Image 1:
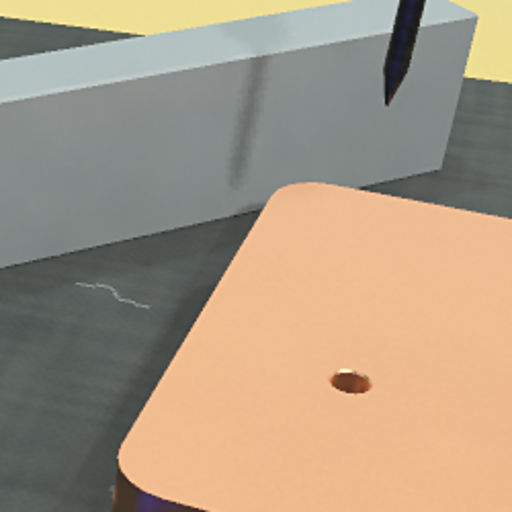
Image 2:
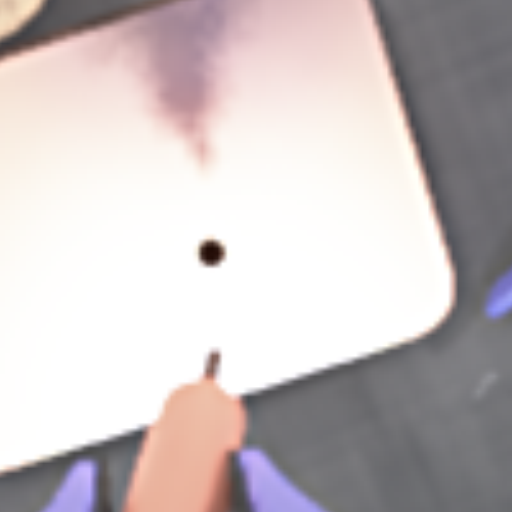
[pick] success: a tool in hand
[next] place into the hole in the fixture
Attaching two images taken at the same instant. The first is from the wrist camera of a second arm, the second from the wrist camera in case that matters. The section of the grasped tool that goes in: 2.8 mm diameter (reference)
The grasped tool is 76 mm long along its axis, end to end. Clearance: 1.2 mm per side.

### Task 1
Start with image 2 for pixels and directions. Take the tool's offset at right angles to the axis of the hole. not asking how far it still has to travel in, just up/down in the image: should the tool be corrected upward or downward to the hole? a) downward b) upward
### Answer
b

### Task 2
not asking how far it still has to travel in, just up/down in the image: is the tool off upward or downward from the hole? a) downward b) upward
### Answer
a

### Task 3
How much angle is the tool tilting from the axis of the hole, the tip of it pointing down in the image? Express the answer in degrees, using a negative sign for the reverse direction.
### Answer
0

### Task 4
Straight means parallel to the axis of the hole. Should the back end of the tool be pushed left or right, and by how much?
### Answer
Right, 5°

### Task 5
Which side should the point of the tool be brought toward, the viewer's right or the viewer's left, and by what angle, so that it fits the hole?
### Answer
The viewer's left, 5°
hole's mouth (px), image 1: (350, 381)
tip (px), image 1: (386, 105)
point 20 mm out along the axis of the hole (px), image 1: (381, 245)
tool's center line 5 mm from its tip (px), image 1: (397, 62)
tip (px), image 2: (217, 345)
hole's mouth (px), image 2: (211, 253)
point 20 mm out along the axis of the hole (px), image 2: (212, 288)
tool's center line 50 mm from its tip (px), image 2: (181, 494)
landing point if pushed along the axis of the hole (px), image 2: (214, 272)
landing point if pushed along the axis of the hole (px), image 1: (329, 373)
